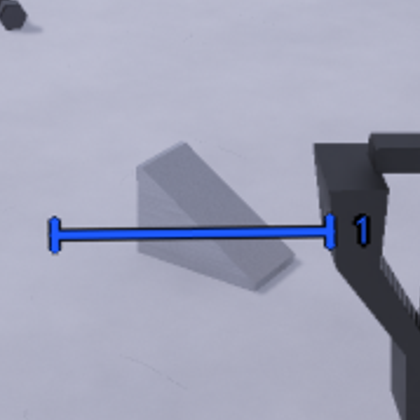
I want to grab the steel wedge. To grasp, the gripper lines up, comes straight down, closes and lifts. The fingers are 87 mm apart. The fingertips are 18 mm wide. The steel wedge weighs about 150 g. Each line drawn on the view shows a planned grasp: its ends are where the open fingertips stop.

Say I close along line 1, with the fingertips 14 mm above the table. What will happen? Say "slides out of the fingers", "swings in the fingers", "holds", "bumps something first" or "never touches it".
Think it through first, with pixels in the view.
Open fingertips: (54, 235) and (330, 231)
Way in: clear.
The fingers overlap it by 13 mm from their tips.
They meet a corner or a slope.
That's too steep for friction to hold.
Answer: slides out of the fingers
